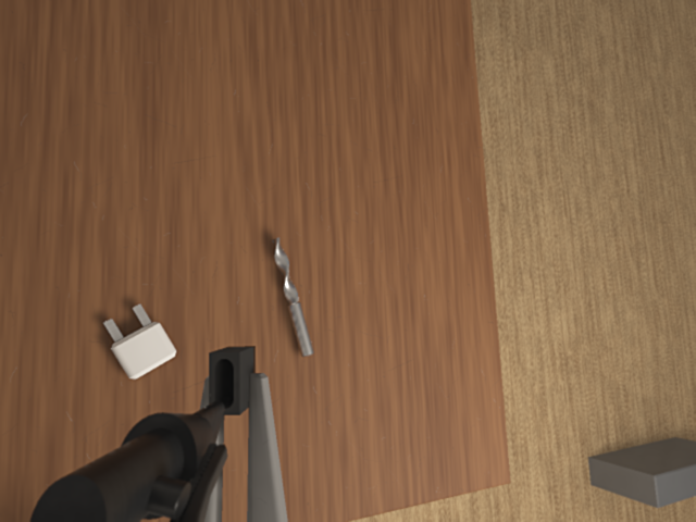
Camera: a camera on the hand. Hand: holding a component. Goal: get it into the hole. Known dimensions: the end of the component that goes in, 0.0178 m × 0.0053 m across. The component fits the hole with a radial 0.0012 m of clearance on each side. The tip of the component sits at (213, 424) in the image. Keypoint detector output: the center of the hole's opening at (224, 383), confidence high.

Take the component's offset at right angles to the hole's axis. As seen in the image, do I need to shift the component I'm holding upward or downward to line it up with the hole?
upward

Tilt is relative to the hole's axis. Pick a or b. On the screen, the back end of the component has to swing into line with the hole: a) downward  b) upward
a

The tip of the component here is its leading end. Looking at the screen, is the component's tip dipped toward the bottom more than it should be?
Yes

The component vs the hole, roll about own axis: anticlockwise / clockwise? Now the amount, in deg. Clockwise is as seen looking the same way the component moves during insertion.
14 degrees clockwise

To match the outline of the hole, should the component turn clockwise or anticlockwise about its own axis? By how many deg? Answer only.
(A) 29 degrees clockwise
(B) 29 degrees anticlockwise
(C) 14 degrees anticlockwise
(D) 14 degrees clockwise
C

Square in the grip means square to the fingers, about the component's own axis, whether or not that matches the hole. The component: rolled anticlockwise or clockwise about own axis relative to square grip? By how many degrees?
14 degrees clockwise
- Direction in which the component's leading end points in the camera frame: [0.03, 0.10, 0.99]
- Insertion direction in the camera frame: [0.03, 0.07, 1.00]
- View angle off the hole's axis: 20 degrees
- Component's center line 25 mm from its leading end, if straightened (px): (187, 445)
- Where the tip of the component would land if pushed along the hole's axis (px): (225, 414)
